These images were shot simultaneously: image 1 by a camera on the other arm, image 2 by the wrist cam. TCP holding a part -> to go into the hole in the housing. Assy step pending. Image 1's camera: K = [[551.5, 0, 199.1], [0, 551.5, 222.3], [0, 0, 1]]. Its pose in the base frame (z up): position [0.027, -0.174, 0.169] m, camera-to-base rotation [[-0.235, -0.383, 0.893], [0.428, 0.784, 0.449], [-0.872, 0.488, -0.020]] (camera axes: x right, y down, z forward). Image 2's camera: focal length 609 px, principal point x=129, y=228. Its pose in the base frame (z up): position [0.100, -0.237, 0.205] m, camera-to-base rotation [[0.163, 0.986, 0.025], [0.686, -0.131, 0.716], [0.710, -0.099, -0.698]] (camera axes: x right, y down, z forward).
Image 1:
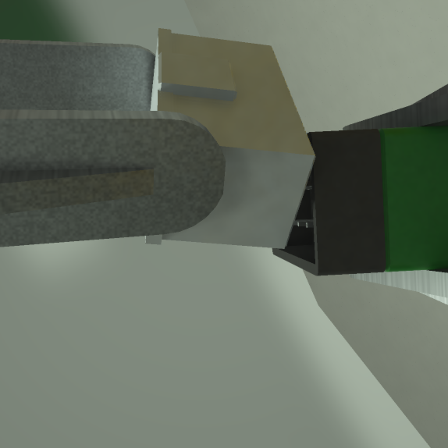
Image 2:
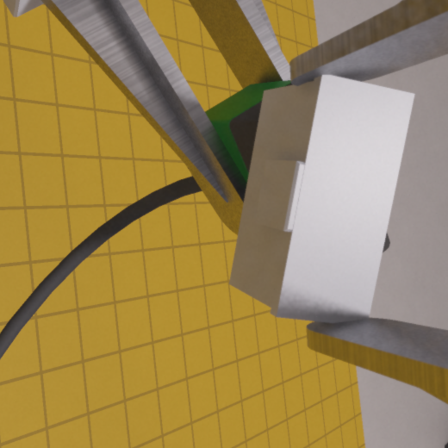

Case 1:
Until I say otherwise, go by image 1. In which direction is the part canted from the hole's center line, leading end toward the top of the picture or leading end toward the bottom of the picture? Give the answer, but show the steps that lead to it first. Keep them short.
Leading end at x=278, y=137
10 mm back along its center line: x=211, y=130
If it were straight, that would be at x=210, y=140
The difference has a component of 9.8 px toward the top of the picture
At about 6.96 px/mm, that's 9.8 / 6.96 = 1.4 mm
Its rear end leans asin(1.4 / 10) = 8° that way, so its leading end points toward the bottom of the picture
=> Down
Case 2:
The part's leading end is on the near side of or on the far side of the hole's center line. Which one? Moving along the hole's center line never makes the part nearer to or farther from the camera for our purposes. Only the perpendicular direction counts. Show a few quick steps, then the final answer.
Image 1: leading end at x=278, y=137, hole at x=287, y=205
Image 2: leading end at x=283, y=195, hole at x=328, y=188
Let g be the gap along the axis, d the offset away from image 1's camera, and s the offset downward in image 1
s ≈ -10.3 mm
In image 1 it looks 0.8 mm out along the axis: 0.98 g + 0.18 d + 0.01 s = 0.8
In image 2 it looks 2.1 mm across the axis (down is positive): 0.84 d - 0.54 s = 2.1
Solving: g = 1.7 mm, d = -4.1 mm
=> Near side
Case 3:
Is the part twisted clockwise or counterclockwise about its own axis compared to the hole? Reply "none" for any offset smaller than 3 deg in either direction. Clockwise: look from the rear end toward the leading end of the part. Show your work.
Across its leading end, its midline runs from x=267, y=177 to x=291, y=91
Matched to the hole, that would run from x=274, y=186 to x=283, y=87
So it's rolled about 38° clockwise
=> Clockwise
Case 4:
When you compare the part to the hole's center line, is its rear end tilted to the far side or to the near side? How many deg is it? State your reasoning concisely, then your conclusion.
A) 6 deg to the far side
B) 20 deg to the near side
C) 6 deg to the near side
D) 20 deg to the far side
Leading end at x=278, y=137
10 mm back along its center line: x=211, y=130
If it were straight, that would be at x=210, y=140
The difference has a component of 0.6 px to the near side
At about 0.62 px/mm, that's 0.6 / 0.62 = 1.0 mm
Its rear end leans asin(1.0 / 10) = 6° that way, so its leading end points to the far side
=> C
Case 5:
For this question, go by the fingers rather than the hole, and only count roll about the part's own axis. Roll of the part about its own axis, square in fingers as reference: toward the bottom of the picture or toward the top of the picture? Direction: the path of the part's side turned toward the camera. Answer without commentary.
Down
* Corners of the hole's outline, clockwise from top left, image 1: x=269, y=165, x=309, y=143, x=315, y=264, x=273, y=246
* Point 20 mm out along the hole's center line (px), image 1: x=159, y=212
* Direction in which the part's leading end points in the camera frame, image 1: [0.99, 0.08, 0.13]
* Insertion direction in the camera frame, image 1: [1.00, -0.05, 0.02]
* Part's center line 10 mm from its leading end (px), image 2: x=314, y=200
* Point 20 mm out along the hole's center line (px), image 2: x=419, y=201
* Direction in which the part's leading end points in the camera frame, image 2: [-0.23, -0.13, 0.96]
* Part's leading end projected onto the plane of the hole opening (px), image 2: x=277, y=193
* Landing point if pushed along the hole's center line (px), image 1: x=290, y=136
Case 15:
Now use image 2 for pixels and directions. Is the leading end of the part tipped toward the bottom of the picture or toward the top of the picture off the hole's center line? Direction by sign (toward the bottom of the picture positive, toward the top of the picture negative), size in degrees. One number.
0
